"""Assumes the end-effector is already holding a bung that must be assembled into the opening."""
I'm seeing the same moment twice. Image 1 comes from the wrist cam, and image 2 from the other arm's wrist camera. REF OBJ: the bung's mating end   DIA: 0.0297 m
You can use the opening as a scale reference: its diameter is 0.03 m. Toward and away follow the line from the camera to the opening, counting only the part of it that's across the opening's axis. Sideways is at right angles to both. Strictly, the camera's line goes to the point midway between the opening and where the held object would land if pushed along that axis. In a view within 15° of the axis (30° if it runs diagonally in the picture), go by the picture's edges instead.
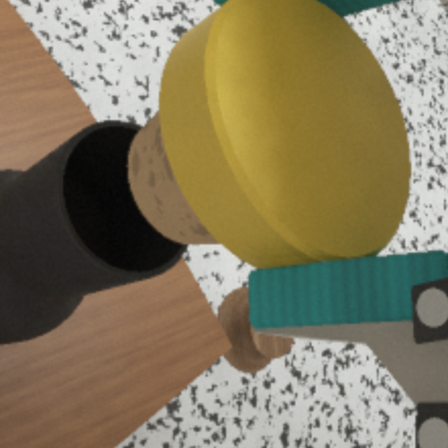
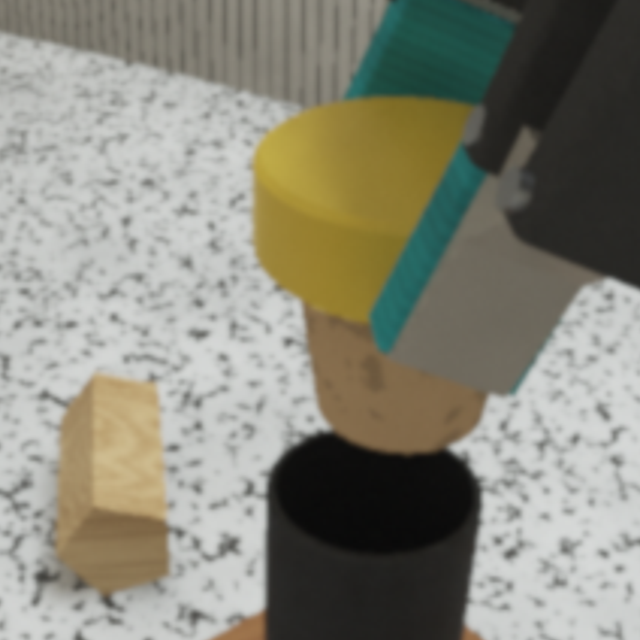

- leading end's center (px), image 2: (400, 401)
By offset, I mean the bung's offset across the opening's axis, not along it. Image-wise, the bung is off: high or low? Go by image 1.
Low
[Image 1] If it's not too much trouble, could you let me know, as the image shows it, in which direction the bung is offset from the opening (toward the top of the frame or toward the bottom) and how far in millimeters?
Toward the bottom of the frame, 1.2 mm
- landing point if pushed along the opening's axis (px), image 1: (141, 198)
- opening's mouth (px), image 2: (375, 487)
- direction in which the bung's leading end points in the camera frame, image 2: [0.01, 0.73, 0.69]
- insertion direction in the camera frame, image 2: [0.01, 0.73, 0.68]
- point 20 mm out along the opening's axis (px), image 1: (185, 171)
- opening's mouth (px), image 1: (130, 197)
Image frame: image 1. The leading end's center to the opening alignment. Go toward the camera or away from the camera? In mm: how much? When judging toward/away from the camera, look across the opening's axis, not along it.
toward, 2.5 mm
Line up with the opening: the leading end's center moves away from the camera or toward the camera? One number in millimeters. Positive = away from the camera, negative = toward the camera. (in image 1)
-2.5
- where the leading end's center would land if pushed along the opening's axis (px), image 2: (393, 486)
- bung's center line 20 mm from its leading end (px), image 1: (250, 150)
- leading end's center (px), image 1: (183, 179)
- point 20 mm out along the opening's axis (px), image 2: (383, 375)
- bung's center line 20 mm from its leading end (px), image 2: (409, 278)
